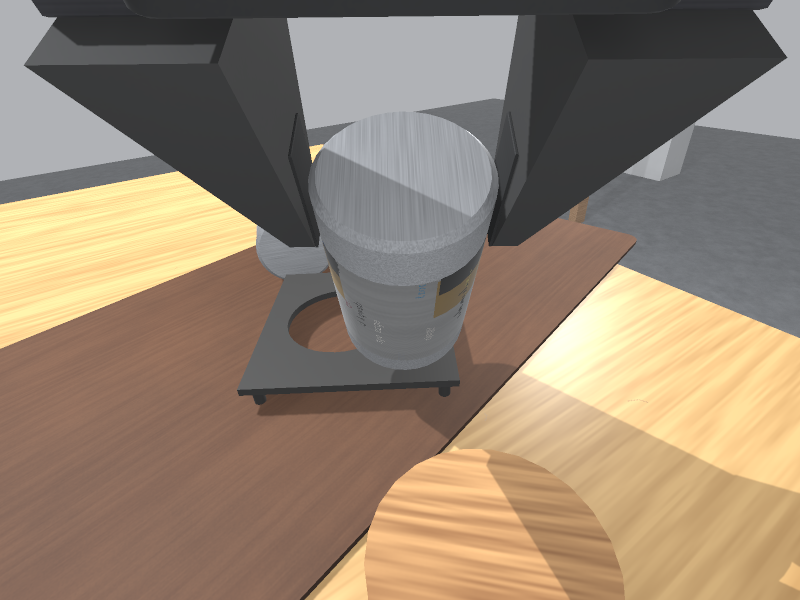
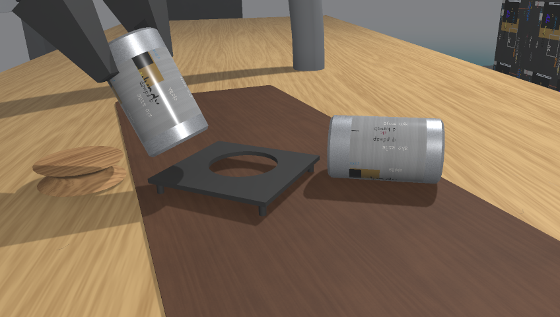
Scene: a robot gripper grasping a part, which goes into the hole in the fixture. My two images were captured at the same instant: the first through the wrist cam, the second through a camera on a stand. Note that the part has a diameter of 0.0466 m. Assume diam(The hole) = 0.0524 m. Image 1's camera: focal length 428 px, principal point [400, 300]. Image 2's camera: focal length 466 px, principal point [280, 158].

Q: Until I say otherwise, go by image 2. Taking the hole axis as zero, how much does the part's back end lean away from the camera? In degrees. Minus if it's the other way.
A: +16.2
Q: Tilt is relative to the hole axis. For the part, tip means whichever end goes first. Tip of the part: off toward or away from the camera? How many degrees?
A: Toward, 16.2°
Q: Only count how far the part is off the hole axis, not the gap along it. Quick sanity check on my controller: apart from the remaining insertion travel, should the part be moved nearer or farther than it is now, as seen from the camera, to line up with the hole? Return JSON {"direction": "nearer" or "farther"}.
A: {"direction": "farther"}
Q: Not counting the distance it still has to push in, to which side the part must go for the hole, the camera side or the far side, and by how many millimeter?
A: To the far side, 6.6 mm.
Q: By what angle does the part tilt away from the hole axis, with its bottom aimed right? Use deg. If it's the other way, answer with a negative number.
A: +23.5
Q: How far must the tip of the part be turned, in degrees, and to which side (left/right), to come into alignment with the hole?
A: 23.5 degrees, left
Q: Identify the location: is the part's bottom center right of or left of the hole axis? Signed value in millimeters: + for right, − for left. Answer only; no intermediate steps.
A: -44.1
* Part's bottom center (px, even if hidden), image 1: [403, 316]
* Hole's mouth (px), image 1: [341, 318]
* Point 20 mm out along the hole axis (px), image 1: [336, 283]
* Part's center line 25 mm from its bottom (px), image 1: [403, 284]
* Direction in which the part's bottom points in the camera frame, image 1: [0.01, 0.48, 0.88]
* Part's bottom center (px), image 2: [180, 143]
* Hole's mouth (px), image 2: [243, 163]
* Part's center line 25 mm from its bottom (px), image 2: [163, 111]
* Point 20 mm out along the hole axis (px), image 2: [241, 137]
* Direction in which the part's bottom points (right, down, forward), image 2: [0.46, 0.88, 0.13]
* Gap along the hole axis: 21.8 mm
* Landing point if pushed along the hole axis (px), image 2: [183, 171]
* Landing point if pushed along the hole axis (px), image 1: [405, 357]
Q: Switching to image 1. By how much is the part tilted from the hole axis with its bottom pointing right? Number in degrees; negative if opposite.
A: +1.5
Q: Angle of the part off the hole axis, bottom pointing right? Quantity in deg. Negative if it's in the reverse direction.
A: +1.5
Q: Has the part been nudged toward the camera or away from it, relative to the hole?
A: Toward it
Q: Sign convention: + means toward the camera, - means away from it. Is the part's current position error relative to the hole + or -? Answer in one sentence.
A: The error is +.
